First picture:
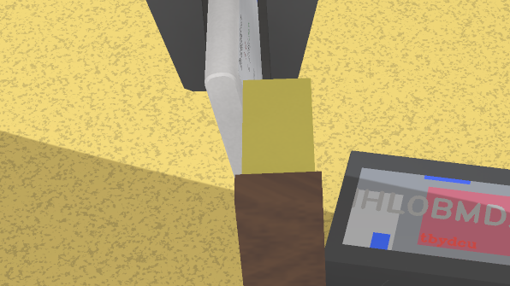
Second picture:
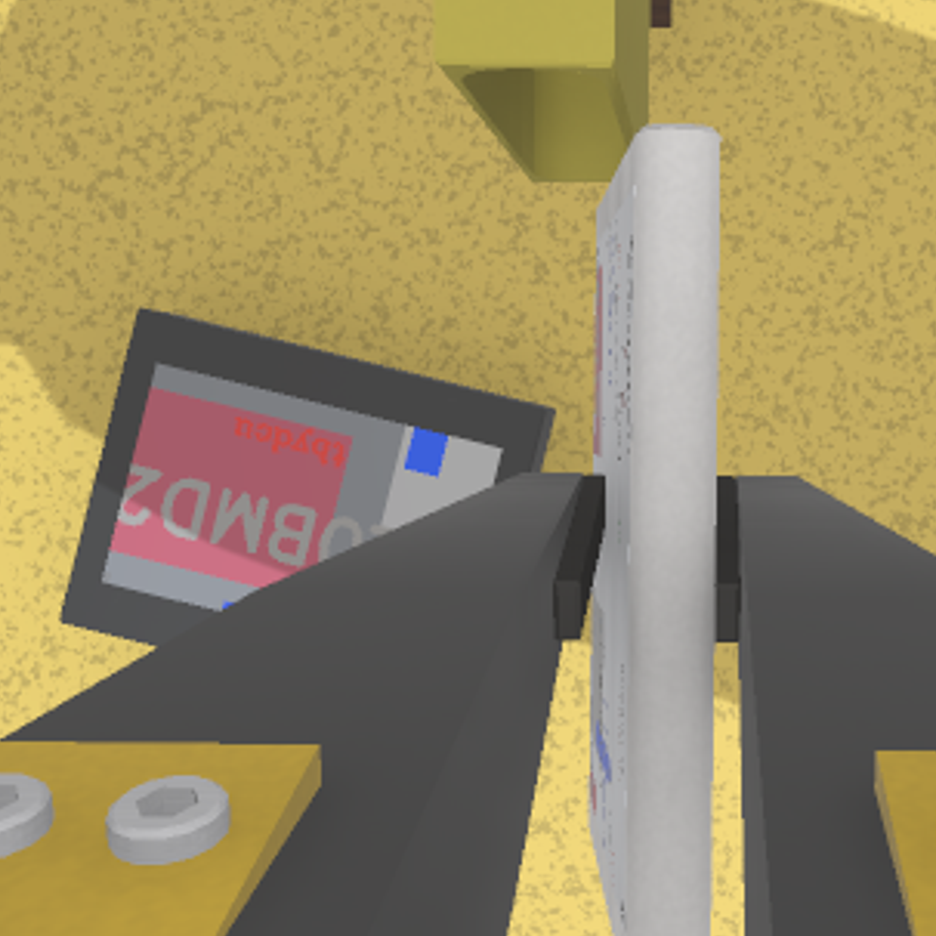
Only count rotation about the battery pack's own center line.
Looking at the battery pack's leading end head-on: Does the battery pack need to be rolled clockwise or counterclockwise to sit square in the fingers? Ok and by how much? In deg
9° clockwise
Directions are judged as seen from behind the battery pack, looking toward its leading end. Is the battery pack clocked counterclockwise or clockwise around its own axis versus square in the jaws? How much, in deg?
9° clockwise
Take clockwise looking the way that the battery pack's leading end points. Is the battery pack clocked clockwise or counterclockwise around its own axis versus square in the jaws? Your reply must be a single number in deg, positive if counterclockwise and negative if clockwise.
-9
